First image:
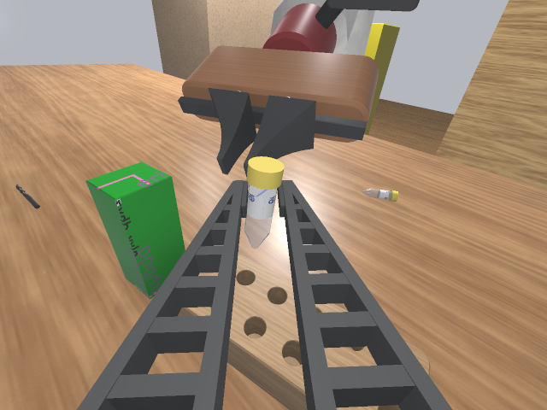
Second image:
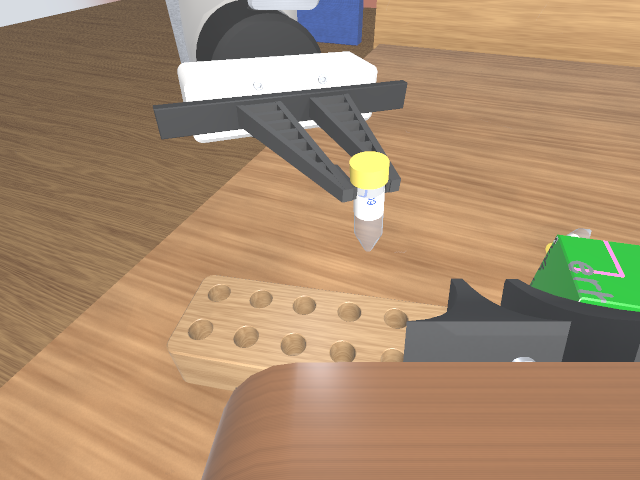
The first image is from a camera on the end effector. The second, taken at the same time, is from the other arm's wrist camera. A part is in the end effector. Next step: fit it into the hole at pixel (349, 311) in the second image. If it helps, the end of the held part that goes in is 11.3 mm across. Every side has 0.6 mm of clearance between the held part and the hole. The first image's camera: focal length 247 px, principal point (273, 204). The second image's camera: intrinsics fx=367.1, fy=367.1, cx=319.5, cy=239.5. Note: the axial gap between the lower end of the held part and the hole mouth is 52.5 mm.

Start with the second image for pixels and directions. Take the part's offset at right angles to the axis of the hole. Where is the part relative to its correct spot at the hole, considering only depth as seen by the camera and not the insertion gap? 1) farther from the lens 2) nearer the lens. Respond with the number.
2
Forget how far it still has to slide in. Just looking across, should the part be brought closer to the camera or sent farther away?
farther away
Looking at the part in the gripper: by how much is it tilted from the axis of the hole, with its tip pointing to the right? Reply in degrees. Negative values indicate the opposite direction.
3
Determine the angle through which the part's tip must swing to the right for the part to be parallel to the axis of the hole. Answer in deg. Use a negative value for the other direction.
-3
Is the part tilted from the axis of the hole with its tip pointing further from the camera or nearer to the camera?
further
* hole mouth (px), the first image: (255, 327)
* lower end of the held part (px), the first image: (254, 246)
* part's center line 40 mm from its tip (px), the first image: (265, 169)
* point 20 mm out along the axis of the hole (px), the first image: (256, 306)
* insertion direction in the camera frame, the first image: [-0.07, 0.82, 0.57]
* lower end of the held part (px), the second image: (368, 249)
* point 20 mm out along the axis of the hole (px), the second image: (350, 286)
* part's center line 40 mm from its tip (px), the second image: (369, 167)
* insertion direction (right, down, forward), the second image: [0.02, 0.75, 0.66]
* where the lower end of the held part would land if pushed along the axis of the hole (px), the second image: (360, 323)
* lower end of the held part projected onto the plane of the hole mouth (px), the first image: (252, 311)
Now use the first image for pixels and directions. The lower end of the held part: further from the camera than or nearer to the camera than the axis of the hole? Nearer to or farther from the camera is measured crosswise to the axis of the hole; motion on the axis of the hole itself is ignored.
further
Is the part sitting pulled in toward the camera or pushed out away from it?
Pushed out away from the camera, 9.3 mm.
